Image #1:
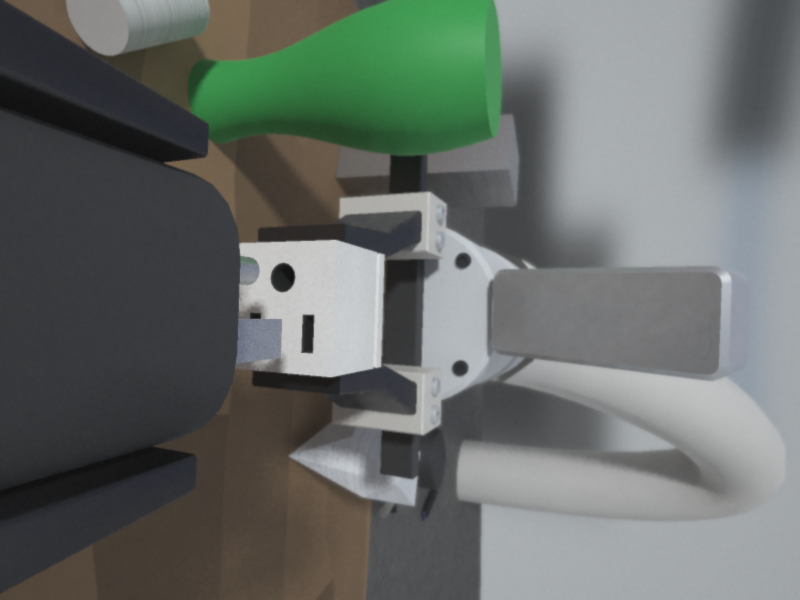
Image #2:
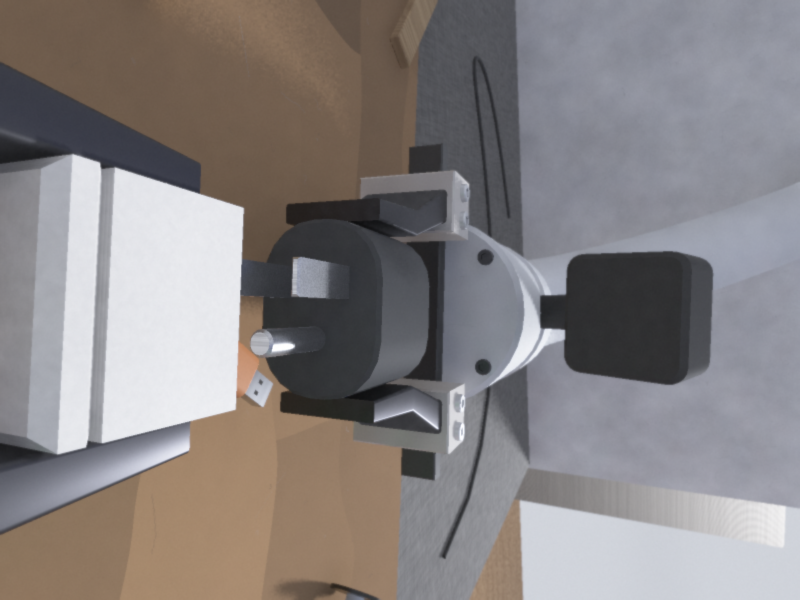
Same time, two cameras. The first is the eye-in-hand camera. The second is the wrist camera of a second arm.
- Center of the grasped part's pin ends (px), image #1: (248, 305)
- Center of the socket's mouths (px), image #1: (281, 306)
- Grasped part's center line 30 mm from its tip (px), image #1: (75, 301)
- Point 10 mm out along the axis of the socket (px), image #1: (248, 305)
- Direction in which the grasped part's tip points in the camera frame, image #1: [0.39, 0.03, 0.92]
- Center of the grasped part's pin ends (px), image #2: (260, 307)
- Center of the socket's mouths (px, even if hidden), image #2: (170, 306)
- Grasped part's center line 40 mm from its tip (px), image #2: (365, 309)
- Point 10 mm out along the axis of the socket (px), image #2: (220, 307)
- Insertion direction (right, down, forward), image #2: [-0.37, -0.04, -0.93]
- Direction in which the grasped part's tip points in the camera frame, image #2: [-0.37, -0.03, -0.93]
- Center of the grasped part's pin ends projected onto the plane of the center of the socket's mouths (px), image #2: (192, 305)
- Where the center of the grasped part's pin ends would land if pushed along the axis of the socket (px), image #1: (298, 308)
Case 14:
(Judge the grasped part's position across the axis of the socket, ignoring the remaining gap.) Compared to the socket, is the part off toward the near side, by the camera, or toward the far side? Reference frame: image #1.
Toward the near side, 4.0 mm.
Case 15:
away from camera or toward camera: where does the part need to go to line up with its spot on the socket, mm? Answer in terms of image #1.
away from camera, 4.0 mm
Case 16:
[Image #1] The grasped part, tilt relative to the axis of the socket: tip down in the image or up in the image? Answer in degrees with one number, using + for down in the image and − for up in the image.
-1
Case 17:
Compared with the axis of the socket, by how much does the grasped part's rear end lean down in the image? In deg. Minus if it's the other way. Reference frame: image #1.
1
